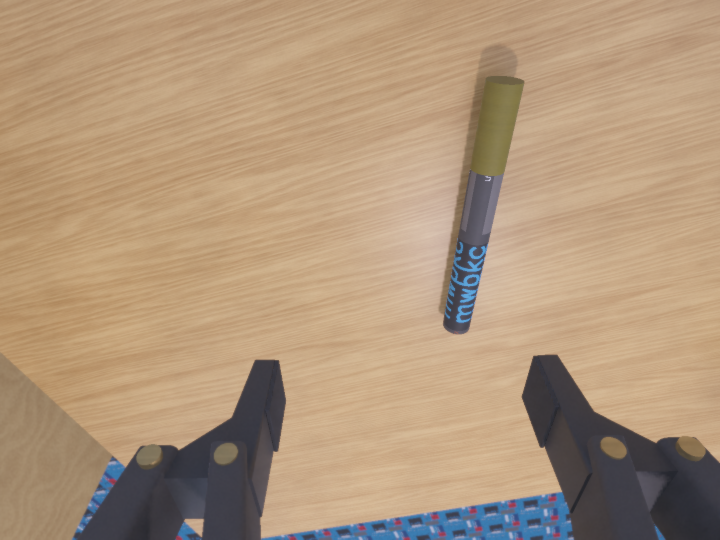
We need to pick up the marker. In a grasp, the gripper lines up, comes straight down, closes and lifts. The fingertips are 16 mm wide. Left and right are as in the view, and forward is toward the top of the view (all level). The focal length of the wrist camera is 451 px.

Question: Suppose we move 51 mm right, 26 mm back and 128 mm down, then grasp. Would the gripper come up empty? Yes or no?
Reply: No
